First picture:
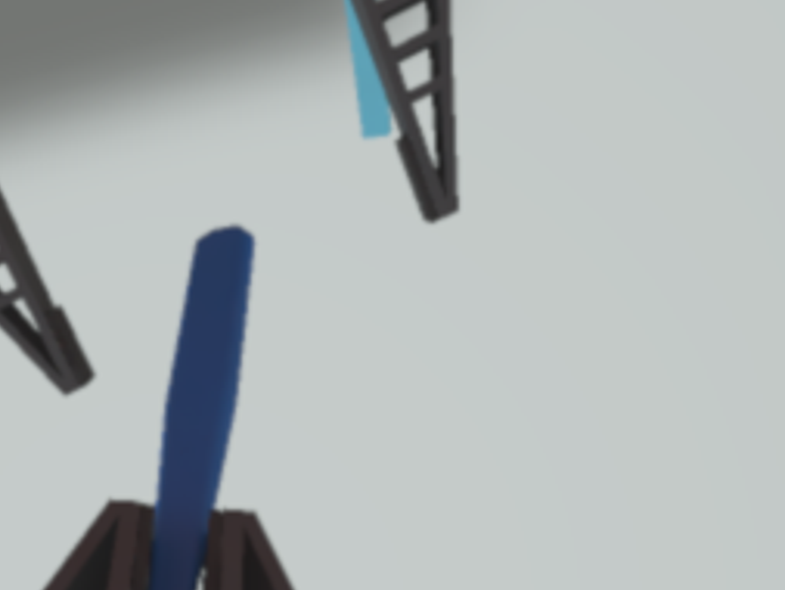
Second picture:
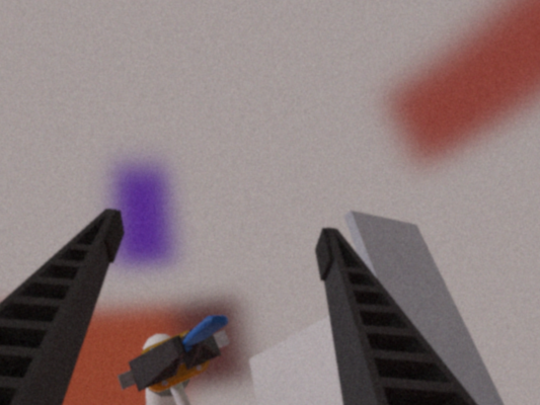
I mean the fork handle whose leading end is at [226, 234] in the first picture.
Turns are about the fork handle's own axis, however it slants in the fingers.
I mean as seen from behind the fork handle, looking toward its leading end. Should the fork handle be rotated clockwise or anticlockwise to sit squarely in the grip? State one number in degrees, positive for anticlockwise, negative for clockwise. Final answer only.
-18
